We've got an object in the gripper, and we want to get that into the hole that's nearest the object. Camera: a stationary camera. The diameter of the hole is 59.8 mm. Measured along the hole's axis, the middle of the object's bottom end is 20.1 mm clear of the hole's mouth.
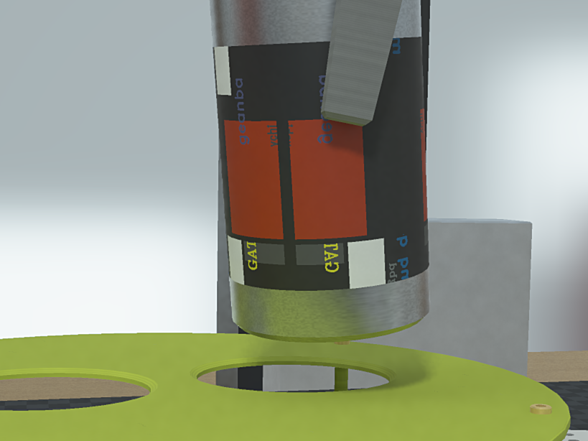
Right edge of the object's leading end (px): (423, 312)
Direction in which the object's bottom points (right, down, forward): [0.05, 0.98, 0.21]

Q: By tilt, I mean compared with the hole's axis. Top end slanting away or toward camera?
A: toward

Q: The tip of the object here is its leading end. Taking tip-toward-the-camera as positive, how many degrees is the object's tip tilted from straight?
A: -7 degrees

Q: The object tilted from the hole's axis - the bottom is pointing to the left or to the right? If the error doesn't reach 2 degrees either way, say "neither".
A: Right

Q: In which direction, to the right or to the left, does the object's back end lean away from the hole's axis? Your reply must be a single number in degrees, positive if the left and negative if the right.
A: 4

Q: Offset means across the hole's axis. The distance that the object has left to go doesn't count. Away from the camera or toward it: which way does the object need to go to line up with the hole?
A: away
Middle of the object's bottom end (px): (331, 317)
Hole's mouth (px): (293, 372)
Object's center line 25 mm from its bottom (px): (327, 232)
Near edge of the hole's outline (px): (291, 391)
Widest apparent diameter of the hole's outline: 193 px
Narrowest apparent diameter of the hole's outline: 34 px
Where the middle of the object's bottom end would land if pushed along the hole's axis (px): (330, 386)
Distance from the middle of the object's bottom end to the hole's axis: 24.3 mm
